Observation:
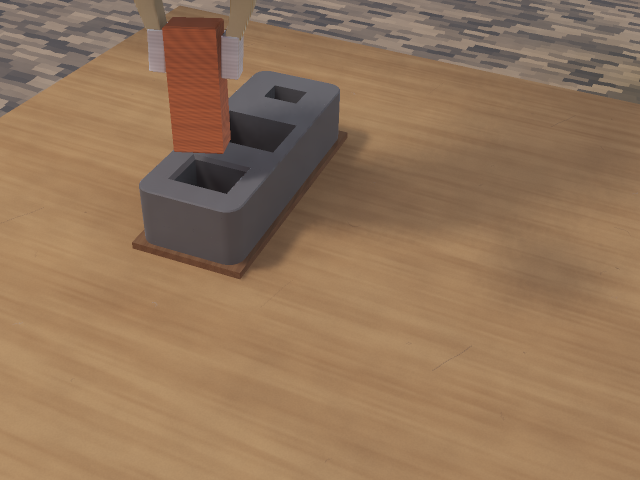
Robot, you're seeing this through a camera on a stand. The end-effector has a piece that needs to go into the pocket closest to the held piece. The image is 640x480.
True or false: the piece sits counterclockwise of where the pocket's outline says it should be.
True.
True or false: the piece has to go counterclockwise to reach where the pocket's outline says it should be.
False.
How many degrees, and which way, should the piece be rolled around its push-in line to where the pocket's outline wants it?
16° clockwise.
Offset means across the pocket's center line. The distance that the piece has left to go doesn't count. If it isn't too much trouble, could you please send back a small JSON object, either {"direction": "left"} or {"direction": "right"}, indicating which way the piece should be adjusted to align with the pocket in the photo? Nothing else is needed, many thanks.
{"direction": "right"}
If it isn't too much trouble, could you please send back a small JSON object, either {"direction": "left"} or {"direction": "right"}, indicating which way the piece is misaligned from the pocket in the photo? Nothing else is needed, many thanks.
{"direction": "left"}
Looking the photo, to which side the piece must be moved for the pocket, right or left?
Right
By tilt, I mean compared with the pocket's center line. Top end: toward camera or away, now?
away
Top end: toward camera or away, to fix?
toward
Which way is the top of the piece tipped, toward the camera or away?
away
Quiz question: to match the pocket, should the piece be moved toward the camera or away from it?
Toward it
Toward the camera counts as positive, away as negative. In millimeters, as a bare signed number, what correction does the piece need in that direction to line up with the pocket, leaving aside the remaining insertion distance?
2.0
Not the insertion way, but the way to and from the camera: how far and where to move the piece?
2.0 mm closer to the camera
